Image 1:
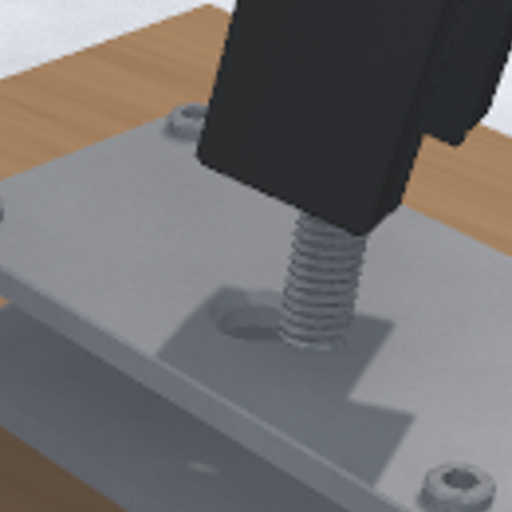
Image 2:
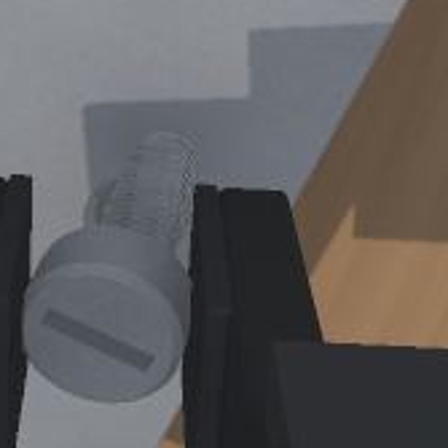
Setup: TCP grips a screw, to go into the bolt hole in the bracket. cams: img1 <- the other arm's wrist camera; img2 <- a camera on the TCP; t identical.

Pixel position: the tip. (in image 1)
(312, 338)
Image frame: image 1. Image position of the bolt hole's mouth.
(258, 314)
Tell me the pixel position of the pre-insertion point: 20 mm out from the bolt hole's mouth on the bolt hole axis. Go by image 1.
(273, 148)
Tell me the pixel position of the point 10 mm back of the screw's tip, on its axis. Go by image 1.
(328, 250)
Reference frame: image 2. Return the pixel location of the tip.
(166, 163)
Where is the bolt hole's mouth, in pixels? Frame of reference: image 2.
(135, 220)
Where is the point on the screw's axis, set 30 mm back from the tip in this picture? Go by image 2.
(104, 322)
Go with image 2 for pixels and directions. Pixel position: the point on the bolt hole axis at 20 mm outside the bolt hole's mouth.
(132, 327)
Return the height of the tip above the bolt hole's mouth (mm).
0.8 mm
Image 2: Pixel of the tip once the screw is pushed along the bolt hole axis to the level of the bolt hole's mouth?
(166, 159)
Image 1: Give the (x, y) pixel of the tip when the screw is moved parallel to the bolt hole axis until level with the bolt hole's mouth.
(311, 344)
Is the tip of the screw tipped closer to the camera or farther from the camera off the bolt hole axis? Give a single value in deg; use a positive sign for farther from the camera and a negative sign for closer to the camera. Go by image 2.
0
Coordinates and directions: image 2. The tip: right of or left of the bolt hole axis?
Right
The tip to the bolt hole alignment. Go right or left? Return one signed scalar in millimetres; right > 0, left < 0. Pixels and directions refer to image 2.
-3.3
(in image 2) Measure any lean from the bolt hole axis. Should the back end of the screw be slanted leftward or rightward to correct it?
It should be slanted rightward.
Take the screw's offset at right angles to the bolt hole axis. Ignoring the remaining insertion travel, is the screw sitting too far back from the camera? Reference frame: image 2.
No.
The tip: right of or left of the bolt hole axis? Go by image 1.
Right
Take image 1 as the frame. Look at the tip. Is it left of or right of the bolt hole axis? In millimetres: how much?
Right, 6.0 mm
